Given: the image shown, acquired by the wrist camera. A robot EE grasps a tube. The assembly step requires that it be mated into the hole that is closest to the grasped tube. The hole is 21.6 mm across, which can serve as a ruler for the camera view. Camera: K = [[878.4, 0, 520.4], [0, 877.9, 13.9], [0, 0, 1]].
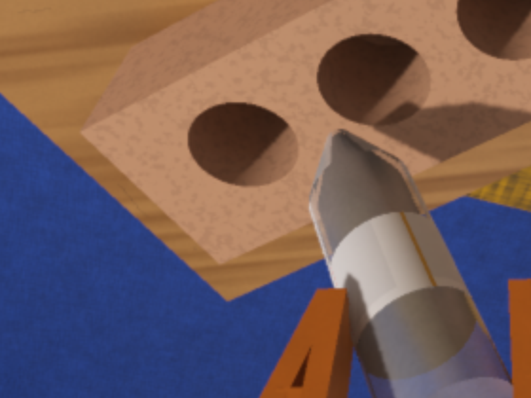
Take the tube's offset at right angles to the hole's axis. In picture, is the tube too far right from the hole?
No
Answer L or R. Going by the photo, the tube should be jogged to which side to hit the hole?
R
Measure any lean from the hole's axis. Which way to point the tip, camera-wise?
Toward the camera.
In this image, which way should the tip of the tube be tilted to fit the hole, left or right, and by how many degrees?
Right, 20 degrees
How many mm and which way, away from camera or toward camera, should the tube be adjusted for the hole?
9 mm toward the camera.
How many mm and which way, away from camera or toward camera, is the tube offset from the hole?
9 mm away from the camera.
